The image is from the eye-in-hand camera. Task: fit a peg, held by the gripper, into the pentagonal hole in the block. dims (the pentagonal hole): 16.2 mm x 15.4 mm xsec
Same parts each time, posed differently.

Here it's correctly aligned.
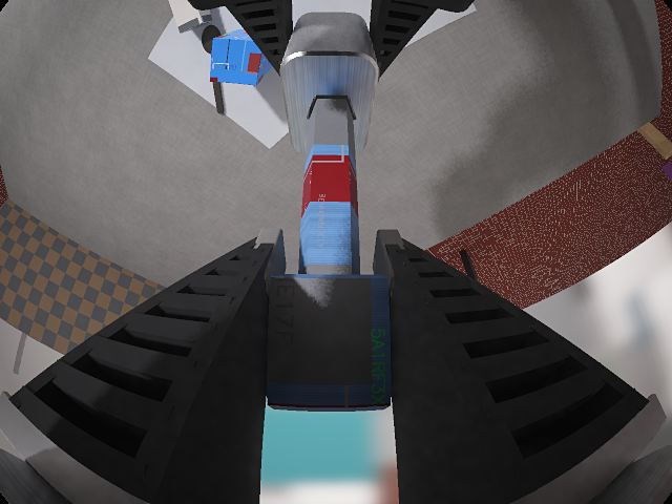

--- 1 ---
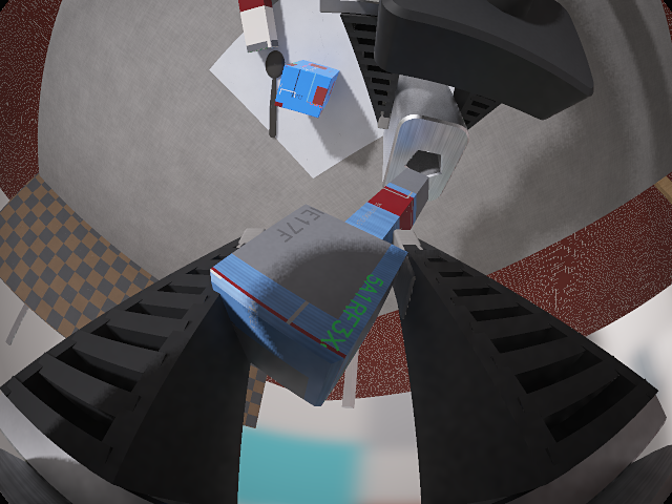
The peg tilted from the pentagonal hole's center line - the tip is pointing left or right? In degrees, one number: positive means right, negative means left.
14.0
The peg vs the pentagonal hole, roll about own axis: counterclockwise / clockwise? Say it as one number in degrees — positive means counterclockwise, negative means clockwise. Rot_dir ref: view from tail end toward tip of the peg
0.0
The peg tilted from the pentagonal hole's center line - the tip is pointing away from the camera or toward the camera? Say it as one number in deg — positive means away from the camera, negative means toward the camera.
31.0
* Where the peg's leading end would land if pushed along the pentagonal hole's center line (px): [411, 166]
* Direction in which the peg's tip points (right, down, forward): [0.49, -0.50, 0.71]

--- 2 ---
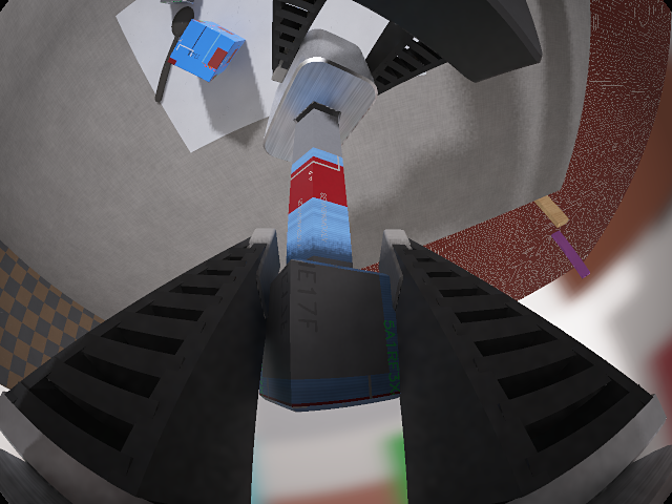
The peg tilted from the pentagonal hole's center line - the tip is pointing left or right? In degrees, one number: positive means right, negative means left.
-0.1
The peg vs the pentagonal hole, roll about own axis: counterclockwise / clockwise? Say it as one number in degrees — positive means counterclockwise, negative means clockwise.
0.0
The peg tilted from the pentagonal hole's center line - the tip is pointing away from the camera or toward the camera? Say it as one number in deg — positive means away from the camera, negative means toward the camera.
-0.1
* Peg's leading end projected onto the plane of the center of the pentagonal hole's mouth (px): [317, 121]
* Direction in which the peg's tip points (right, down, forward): [-0.05, -0.89, 0.45]

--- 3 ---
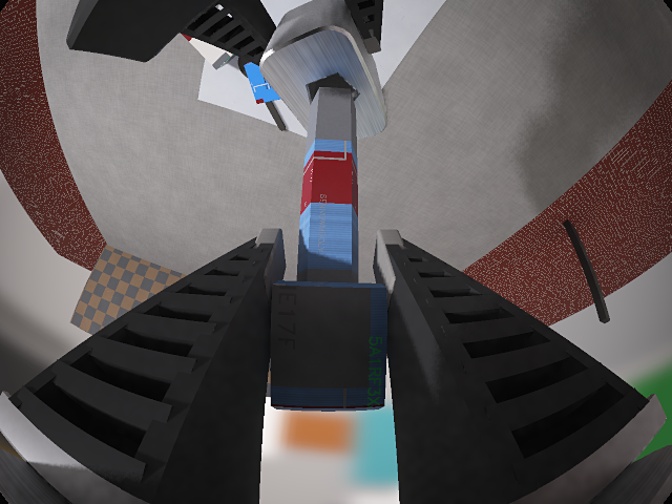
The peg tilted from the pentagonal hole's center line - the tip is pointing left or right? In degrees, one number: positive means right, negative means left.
0.9
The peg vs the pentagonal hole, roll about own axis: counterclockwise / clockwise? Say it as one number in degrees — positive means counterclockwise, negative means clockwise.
-28.4
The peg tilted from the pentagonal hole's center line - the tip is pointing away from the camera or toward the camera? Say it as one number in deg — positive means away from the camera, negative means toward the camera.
-6.5
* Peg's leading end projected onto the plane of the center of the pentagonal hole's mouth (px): [333, 99]
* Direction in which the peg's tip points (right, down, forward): [0.02, -0.97, 0.23]

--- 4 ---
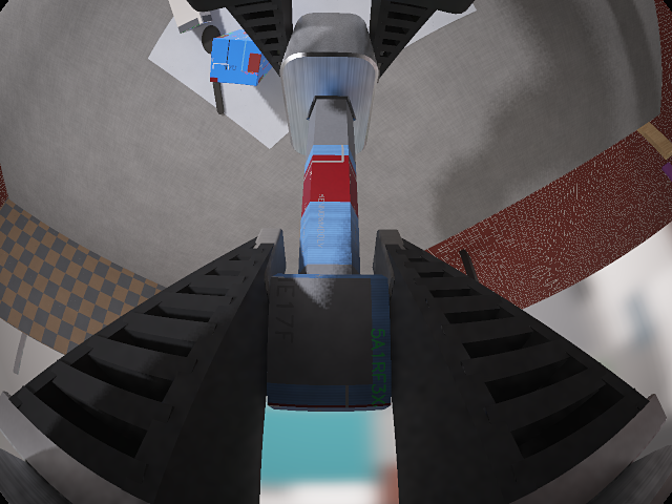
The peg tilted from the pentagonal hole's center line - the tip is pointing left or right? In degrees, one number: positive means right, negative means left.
0.0
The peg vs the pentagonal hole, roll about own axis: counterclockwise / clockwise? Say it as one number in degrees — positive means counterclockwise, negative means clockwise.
0.0
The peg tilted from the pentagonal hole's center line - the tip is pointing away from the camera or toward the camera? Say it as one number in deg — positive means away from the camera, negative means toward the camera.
0.1
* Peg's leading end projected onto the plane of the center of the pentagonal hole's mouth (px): [331, 112]
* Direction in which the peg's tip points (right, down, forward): [0.00, -0.94, 0.34]

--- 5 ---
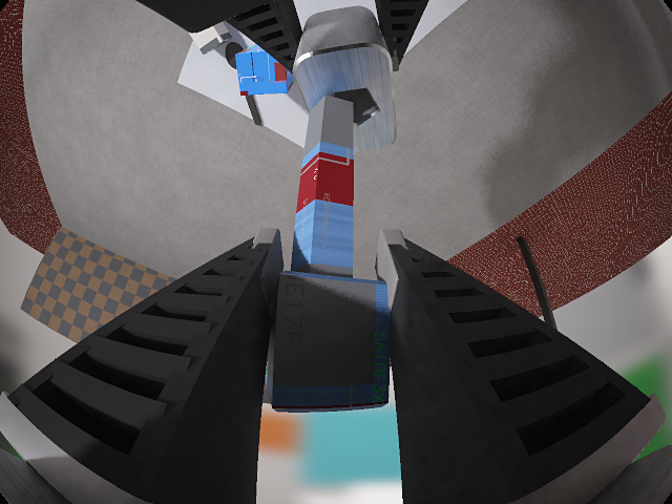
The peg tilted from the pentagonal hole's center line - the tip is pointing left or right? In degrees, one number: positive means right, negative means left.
2.0
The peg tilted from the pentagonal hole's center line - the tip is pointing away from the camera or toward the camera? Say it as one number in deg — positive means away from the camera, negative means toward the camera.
-0.6
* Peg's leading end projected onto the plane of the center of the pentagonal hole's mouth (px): [333, 110]
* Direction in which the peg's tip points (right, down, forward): [0.03, -0.94, 0.33]

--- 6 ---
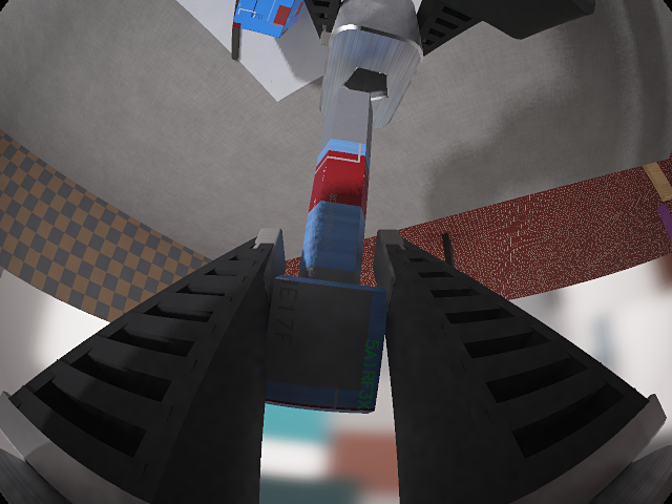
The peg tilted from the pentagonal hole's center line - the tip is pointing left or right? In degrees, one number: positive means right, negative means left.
-1.0
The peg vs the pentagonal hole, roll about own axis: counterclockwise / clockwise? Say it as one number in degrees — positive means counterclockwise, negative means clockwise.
3.1
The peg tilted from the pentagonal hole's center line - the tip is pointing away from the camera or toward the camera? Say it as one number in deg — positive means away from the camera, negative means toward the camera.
2.4
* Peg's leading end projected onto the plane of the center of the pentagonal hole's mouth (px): [355, 82]
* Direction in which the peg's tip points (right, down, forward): [0.12, -0.96, 0.24]

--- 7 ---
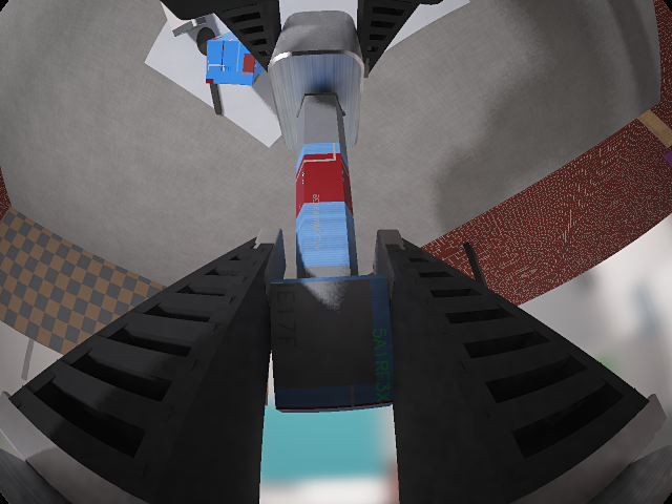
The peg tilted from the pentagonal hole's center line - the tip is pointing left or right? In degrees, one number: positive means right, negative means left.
-2.3
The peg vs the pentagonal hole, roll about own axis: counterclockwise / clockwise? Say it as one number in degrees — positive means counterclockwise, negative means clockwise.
-1.5
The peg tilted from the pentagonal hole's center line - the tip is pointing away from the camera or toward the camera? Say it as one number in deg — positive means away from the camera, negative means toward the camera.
-1.4
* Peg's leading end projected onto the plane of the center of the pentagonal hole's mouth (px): [320, 104]
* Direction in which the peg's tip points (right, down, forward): [-0.06, -0.95, 0.30]
